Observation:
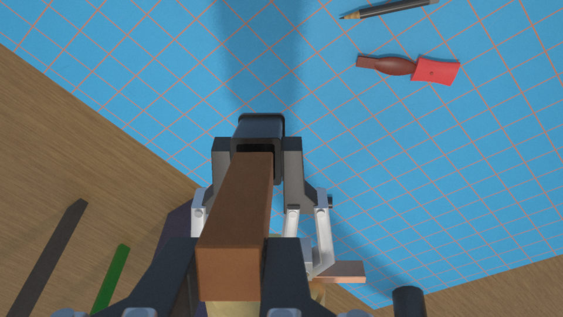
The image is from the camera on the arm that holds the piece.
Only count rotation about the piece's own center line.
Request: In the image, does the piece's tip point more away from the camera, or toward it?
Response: Away
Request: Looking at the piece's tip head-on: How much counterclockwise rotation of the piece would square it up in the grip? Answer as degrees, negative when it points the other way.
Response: 0
